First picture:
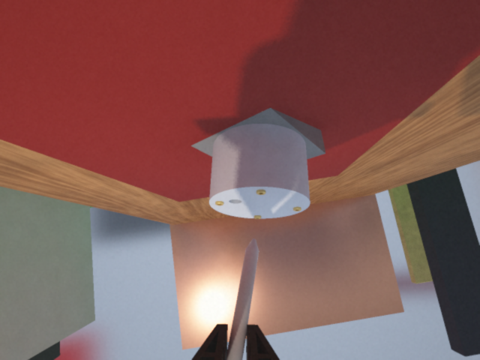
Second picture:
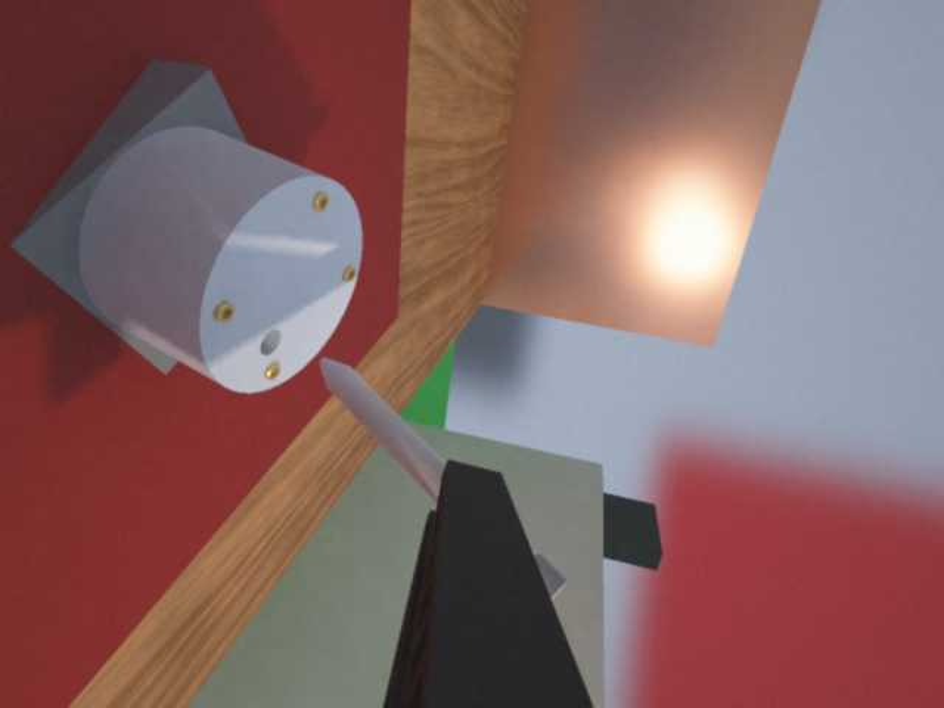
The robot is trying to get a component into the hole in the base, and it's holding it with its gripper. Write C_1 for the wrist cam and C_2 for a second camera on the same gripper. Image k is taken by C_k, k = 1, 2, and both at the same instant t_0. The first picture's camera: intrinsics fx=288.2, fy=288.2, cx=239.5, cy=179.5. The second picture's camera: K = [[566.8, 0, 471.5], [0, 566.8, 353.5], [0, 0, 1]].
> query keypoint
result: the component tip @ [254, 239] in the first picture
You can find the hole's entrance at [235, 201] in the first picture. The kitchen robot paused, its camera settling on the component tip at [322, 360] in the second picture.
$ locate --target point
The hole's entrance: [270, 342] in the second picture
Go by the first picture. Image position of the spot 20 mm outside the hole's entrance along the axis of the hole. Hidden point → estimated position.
[234, 227]
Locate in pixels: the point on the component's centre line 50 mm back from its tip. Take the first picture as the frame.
[240, 321]
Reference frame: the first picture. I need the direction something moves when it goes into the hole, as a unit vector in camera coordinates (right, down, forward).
[0.03, -0.92, 0.39]
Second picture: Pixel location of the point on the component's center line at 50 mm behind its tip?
[439, 480]
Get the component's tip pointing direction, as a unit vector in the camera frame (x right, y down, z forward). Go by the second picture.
[-0.69, -0.60, 0.39]
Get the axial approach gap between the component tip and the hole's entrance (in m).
0.0311 m
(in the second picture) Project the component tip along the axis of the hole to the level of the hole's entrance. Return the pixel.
[239, 317]
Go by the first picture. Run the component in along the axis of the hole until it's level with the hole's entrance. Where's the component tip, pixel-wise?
[254, 194]
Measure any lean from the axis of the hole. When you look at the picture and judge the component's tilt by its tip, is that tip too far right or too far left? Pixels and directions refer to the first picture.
The tip is too far right.
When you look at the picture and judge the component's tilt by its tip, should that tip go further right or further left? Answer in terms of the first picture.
The tip should go further left.
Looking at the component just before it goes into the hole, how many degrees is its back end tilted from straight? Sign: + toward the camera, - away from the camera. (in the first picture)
+14.3°
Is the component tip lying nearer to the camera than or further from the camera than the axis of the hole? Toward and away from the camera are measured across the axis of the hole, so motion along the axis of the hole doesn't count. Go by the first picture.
nearer
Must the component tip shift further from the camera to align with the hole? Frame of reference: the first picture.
yes
